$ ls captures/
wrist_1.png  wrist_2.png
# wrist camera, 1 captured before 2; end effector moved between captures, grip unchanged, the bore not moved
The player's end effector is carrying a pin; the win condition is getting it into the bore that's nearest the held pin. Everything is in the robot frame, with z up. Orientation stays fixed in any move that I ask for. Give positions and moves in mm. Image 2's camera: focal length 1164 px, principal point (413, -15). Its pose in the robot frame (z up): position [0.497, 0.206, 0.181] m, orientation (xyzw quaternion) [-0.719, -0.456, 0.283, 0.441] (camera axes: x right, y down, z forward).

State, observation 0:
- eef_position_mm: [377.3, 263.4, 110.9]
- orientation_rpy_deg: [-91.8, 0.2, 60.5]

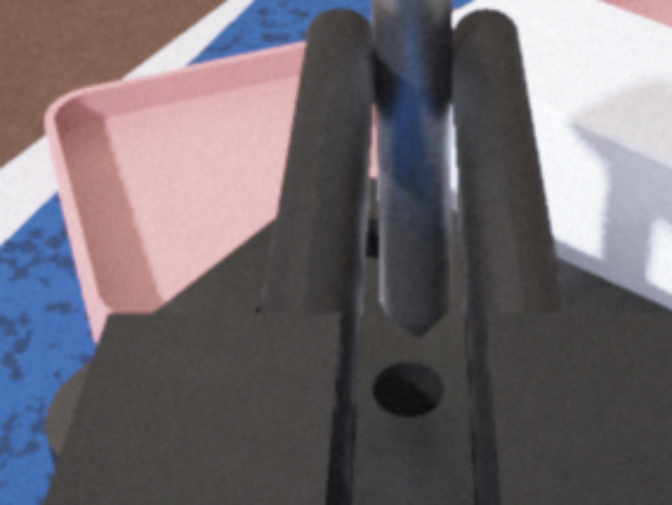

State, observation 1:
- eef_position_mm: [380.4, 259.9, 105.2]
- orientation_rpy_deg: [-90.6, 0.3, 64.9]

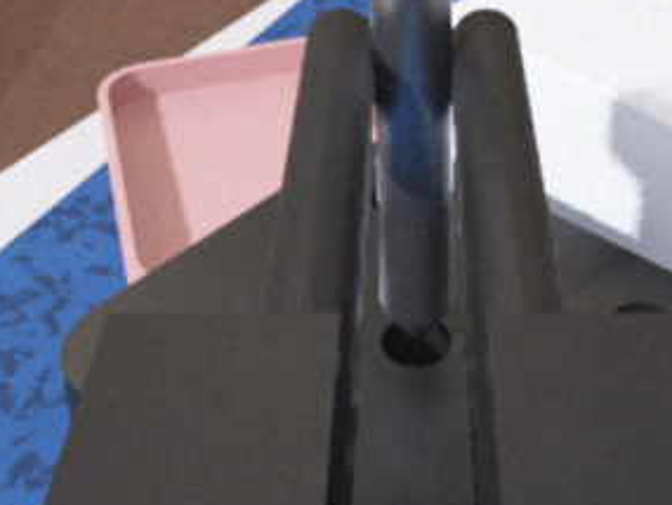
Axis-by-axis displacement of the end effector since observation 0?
[3.1, -3.5, -5.7]
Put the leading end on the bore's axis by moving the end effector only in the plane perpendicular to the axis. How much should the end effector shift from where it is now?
[0.0, 0.0, 0.0]
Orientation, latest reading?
[-90.6, 0.3, 64.9]
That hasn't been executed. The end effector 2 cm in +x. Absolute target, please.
[400.4, 259.9, 105.2]
